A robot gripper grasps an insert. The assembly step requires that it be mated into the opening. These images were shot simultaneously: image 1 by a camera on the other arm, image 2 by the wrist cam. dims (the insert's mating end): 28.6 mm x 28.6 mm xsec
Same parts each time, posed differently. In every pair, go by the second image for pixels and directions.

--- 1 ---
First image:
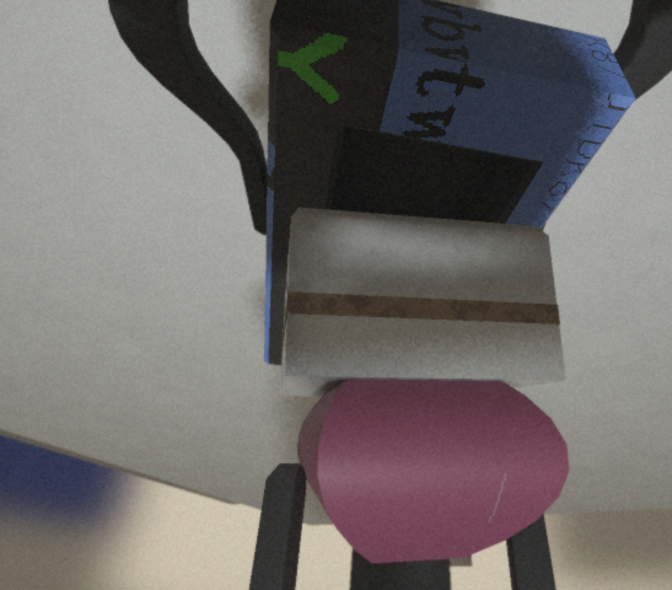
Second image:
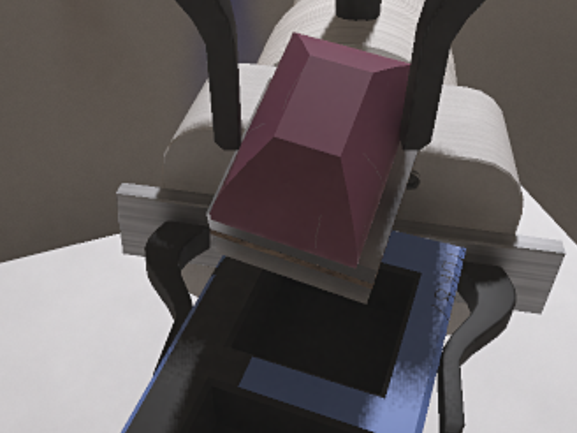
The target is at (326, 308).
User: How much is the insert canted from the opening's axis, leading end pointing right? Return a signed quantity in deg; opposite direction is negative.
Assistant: -1
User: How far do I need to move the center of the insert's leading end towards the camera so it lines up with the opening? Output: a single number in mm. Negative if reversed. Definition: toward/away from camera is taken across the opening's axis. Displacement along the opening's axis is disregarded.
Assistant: +9.0
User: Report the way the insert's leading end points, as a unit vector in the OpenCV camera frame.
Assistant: [0.04, 0.42, 0.91]

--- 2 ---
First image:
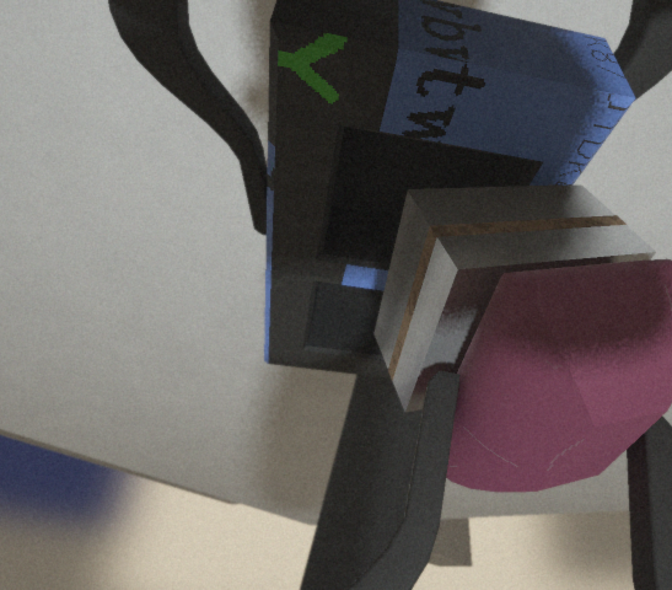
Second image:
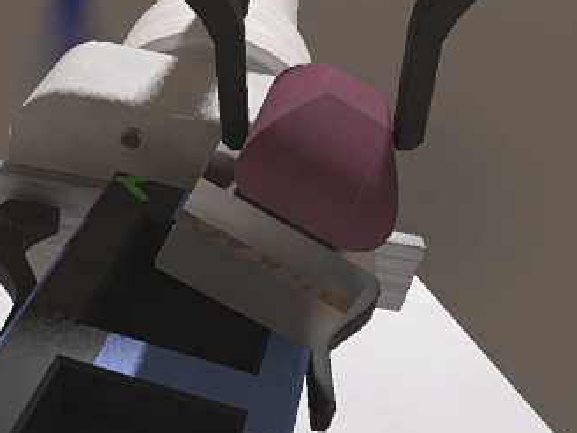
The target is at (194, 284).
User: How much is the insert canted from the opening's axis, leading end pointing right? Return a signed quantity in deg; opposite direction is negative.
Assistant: -18
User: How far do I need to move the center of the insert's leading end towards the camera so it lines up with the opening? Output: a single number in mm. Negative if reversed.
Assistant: -0.9
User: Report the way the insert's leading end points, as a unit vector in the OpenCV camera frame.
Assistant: [-0.48, 0.74, 0.47]

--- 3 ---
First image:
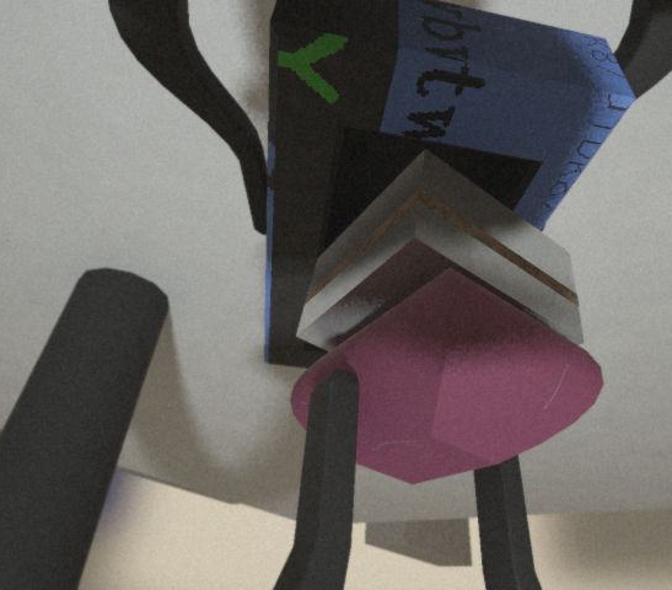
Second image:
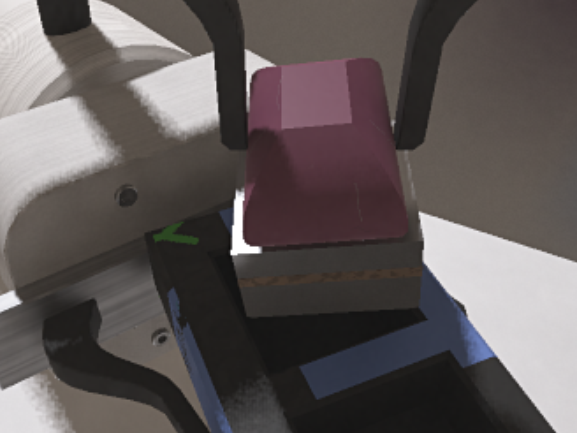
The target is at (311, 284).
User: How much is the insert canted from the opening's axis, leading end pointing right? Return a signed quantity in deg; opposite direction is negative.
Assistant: +6
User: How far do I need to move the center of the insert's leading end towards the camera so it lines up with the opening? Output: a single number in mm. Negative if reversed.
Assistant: +2.0
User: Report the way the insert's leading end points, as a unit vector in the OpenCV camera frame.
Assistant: [0.13, 0.68, 0.73]

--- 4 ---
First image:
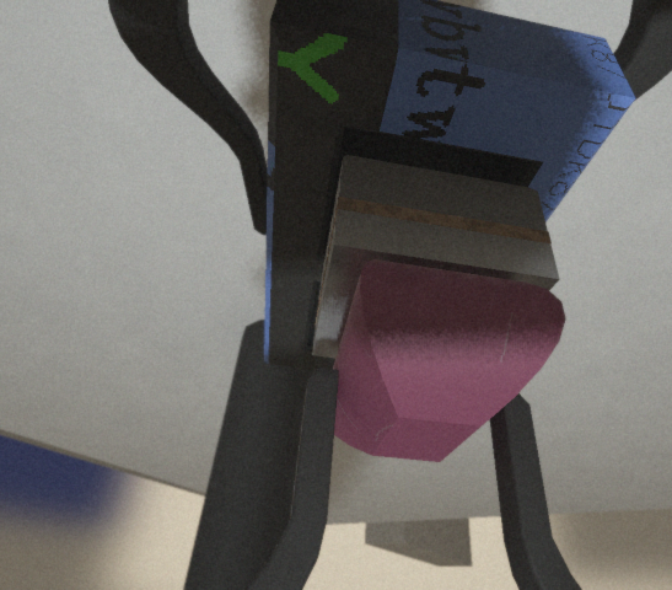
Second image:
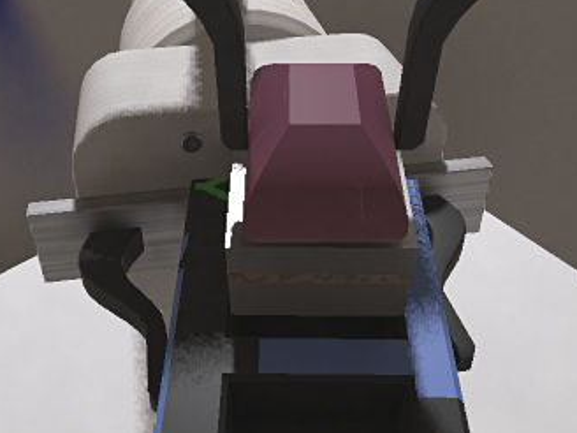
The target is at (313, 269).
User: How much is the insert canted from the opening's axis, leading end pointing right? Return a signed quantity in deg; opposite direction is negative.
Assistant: 0
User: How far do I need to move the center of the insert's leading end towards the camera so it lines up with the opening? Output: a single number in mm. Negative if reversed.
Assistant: 0.0
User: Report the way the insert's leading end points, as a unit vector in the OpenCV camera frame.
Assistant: [0.02, 0.70, 0.71]

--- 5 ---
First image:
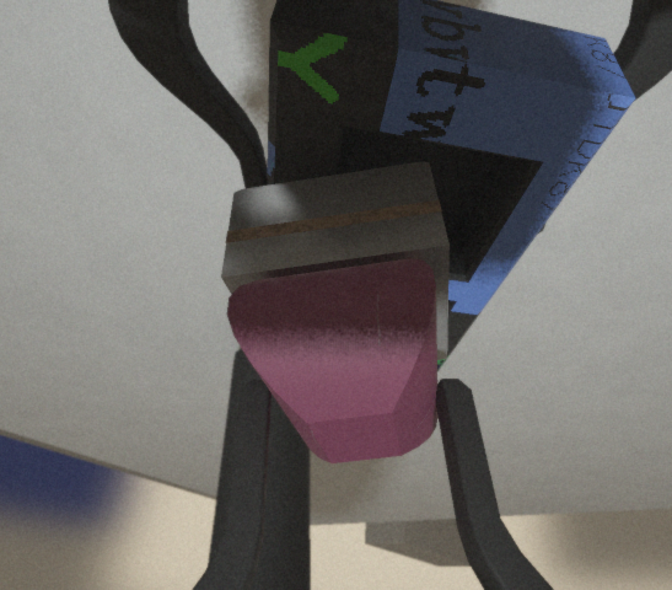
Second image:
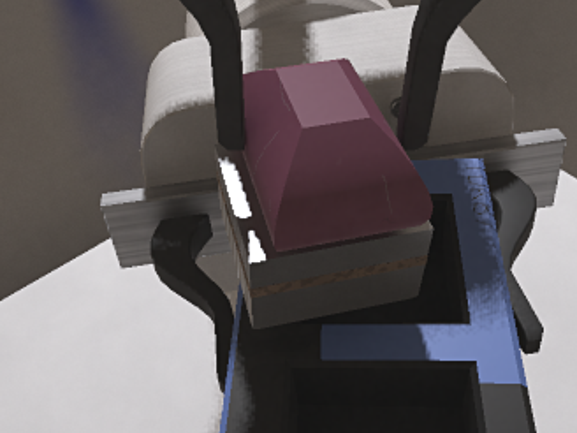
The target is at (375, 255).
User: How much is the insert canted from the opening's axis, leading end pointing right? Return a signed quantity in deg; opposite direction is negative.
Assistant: -6
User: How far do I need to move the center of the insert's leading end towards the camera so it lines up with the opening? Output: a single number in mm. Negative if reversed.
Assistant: -2.9
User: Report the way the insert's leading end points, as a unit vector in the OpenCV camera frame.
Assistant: [0.02, 0.70, 0.71]

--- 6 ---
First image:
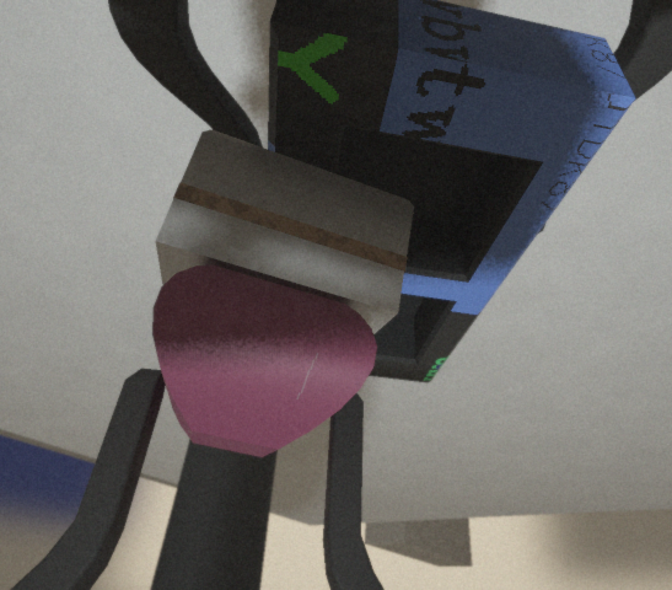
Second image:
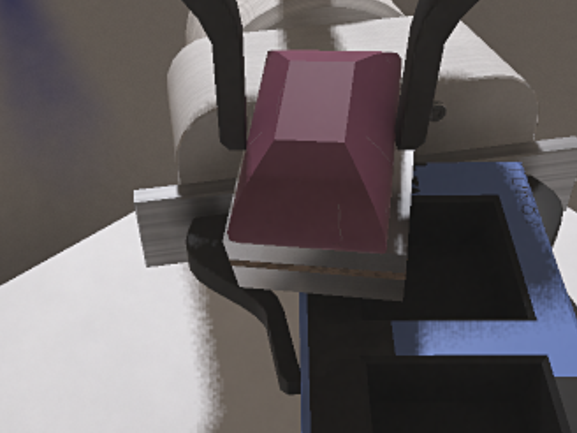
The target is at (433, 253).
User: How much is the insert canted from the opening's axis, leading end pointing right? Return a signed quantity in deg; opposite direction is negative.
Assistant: +3
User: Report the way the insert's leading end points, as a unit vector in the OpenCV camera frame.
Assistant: [0.14, 0.52, 0.84]
